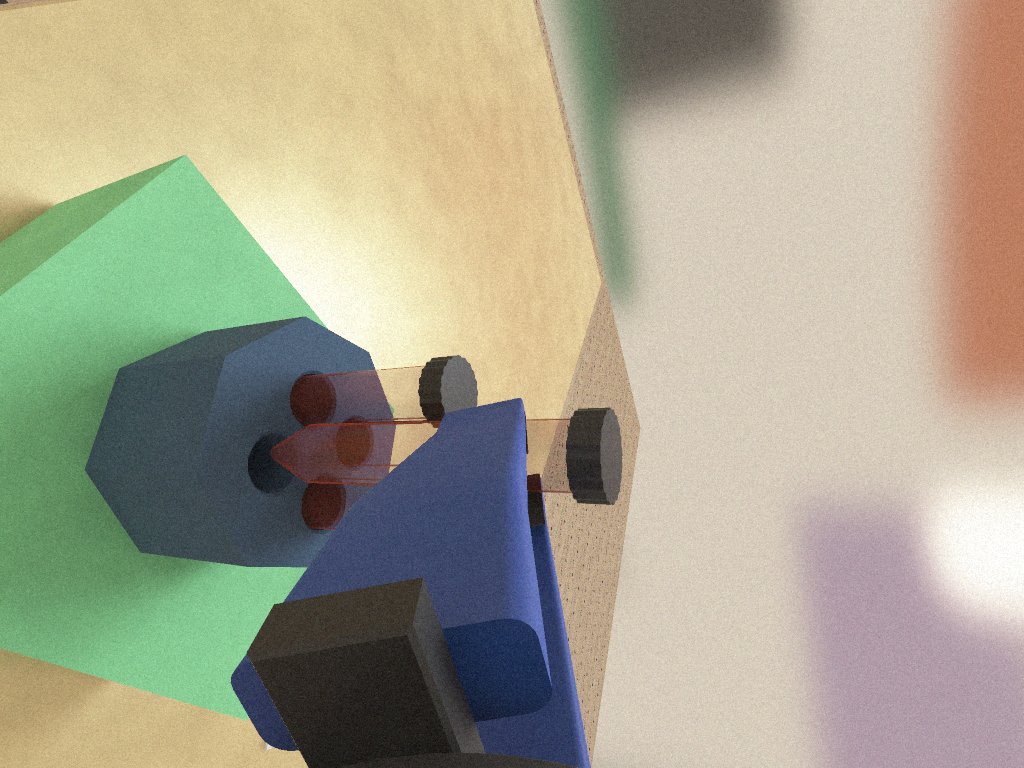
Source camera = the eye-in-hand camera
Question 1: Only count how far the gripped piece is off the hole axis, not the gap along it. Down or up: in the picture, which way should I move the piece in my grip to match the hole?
down

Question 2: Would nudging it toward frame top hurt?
Yes

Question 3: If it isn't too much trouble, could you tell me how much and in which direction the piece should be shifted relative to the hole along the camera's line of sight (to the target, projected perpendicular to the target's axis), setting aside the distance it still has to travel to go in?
2.4 mm away from the camera

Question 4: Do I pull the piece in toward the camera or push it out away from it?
Push it out away from the camera, 2.4 mm.
